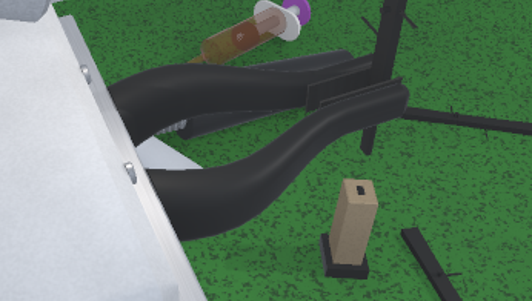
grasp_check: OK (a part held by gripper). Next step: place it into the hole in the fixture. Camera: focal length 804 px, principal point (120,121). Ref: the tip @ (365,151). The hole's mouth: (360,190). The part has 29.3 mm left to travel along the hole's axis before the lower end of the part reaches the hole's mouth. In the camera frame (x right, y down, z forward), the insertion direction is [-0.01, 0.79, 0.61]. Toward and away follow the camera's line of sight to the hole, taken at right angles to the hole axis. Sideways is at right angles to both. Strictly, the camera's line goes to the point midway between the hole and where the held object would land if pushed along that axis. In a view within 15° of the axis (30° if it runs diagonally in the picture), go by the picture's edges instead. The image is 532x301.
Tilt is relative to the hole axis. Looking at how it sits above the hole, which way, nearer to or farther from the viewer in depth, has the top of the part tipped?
Toward the viewer
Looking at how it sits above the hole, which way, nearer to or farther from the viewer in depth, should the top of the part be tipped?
Away from the viewer
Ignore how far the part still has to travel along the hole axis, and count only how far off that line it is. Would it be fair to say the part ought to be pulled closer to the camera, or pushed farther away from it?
pushed
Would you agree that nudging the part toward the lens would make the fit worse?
Yes
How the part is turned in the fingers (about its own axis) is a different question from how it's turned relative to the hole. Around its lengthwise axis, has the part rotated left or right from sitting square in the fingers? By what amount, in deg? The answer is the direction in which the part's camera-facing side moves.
Unclear from this view: somewhere between 14° left and 33° right. A closer look or another angle would help.
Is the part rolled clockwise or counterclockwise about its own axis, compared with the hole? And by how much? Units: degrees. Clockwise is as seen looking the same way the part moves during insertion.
Can't tell exactly from this view: probably between 2° clockwise and 45° counterclockwise. I'd look again from closer, or from another side.
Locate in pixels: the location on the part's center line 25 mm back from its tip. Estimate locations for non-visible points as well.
(378,86)
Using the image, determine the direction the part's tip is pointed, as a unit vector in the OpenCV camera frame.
[0.09, 0.69, 0.72]
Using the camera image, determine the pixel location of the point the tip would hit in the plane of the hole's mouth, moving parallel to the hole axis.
(346,225)
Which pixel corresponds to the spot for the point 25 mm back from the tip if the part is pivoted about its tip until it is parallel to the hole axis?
(384,77)
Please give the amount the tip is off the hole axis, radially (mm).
17.7 mm
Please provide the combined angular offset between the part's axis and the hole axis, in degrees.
10°
